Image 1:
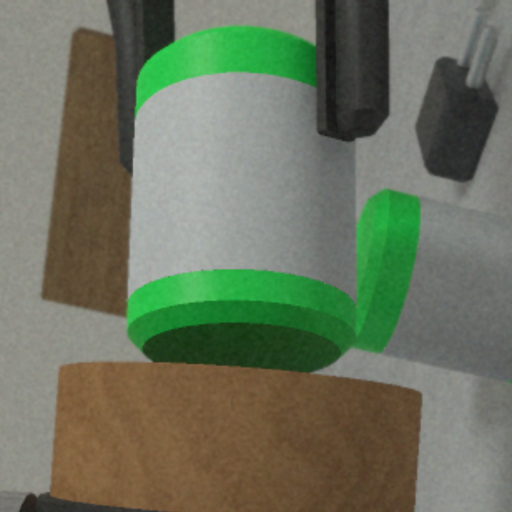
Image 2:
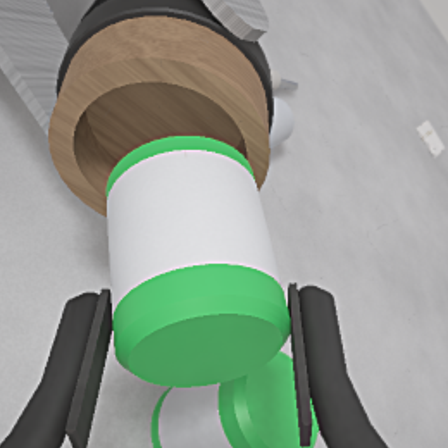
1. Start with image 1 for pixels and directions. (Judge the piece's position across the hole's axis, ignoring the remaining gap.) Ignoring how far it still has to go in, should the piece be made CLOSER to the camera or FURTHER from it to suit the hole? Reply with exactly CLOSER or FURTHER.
CLOSER
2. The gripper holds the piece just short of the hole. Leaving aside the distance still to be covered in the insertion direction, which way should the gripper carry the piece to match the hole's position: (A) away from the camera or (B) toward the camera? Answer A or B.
B
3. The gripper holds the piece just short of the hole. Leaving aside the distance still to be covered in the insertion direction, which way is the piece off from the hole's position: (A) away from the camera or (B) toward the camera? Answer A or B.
A
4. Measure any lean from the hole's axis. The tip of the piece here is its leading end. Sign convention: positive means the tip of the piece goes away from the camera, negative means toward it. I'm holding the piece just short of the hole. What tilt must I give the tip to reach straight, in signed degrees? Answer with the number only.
10
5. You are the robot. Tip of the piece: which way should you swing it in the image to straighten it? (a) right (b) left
b
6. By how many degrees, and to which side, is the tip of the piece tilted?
3° to the right
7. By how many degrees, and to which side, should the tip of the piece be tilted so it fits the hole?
3° to the left
